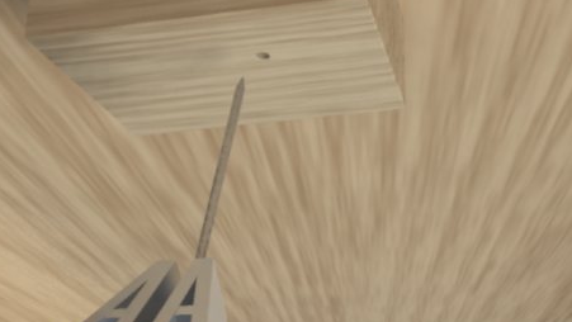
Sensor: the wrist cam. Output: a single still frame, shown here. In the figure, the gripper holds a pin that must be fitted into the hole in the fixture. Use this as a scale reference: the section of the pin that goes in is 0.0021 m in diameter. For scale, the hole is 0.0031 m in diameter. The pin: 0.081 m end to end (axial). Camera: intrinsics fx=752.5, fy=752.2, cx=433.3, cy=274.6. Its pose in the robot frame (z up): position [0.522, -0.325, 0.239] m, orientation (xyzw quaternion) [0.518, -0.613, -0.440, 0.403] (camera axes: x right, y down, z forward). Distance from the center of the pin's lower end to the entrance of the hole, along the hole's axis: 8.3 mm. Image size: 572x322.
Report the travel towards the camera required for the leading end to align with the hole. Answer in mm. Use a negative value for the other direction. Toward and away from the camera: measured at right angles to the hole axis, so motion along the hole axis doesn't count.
-3.5
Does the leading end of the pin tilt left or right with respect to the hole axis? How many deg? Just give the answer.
9° right
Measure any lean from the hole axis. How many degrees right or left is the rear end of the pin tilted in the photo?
9° left.
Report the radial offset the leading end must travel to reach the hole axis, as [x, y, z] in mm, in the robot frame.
[-4.9, -2.7, 0.0]
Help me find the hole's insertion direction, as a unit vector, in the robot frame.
[0.00, 0.00, -1.00]
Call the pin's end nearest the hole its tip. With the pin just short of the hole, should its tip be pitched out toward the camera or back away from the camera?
Out toward the camera
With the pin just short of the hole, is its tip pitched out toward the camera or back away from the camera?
Back away from the camera
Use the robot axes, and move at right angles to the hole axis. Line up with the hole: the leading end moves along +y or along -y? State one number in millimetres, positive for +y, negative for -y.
-2.7
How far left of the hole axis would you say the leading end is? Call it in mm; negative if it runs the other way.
4.3
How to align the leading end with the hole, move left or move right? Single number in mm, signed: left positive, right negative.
-4.3
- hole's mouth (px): x=262, y=56
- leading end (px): x=243, y=77
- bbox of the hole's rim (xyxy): [256, 52, 269, 60]
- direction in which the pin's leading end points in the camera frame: [0.11, -0.93, 0.35]
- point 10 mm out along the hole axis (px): x=261, y=93
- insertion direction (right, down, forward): [-0.04, -0.96, 0.29]
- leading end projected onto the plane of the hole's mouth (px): x=244, y=46
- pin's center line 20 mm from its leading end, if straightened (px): x=240, y=155
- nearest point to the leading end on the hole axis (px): x=261, y=86
